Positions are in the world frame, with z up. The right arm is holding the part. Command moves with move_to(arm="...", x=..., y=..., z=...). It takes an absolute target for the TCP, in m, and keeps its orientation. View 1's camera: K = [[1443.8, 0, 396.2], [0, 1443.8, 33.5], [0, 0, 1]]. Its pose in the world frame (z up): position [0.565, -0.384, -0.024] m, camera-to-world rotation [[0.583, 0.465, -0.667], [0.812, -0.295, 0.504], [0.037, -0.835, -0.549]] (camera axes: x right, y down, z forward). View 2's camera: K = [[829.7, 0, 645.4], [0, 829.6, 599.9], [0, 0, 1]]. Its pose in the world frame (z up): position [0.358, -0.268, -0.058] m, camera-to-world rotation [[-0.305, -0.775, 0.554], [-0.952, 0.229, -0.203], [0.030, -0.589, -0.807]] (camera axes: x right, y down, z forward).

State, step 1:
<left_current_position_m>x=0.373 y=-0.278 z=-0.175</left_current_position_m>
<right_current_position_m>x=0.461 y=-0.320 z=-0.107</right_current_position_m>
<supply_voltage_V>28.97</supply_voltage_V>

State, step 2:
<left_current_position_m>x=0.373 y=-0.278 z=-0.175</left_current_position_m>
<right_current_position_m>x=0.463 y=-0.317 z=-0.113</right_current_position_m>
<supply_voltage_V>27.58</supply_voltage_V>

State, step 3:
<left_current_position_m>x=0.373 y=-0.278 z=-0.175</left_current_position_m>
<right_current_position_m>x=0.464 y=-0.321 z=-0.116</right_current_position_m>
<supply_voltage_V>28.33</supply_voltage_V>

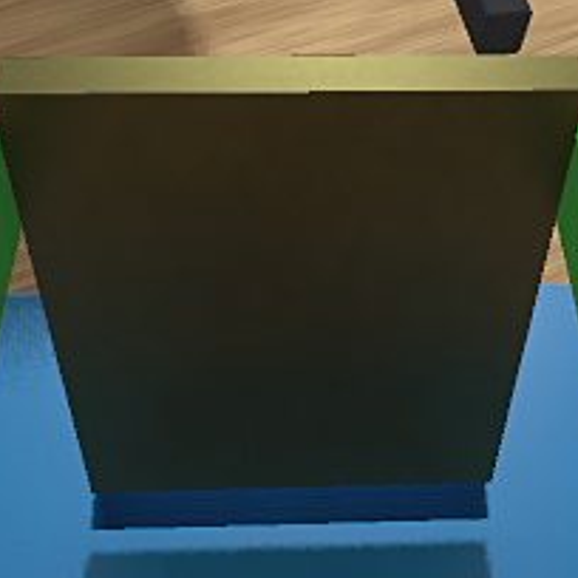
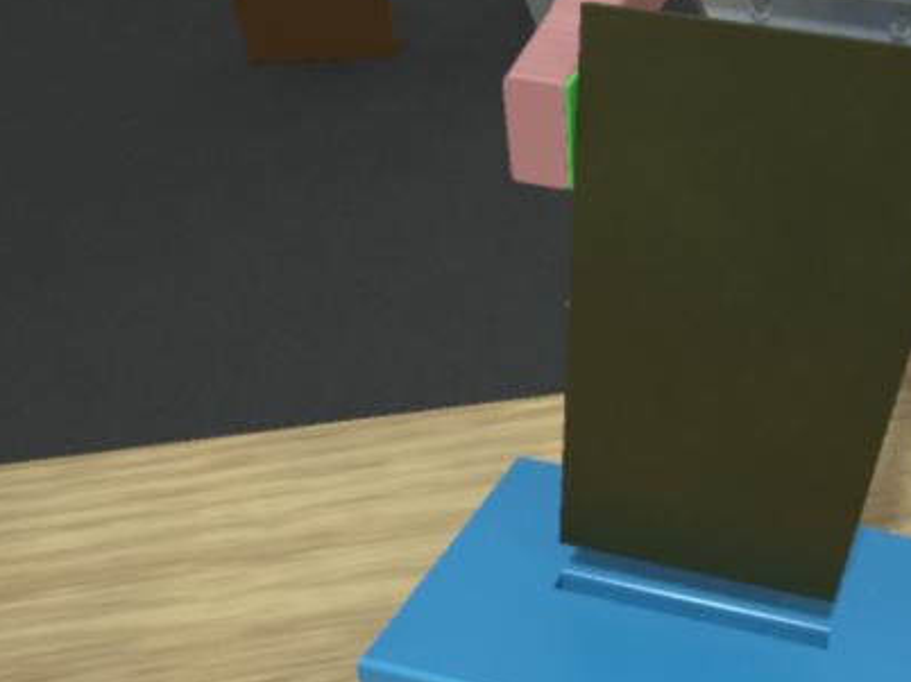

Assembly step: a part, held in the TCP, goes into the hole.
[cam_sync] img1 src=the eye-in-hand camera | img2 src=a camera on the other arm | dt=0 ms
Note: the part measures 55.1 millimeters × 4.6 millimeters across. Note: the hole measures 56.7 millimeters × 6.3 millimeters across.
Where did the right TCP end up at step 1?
x=0.461 y=-0.320 z=-0.107
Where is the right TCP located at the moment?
x=0.464 y=-0.321 z=-0.116
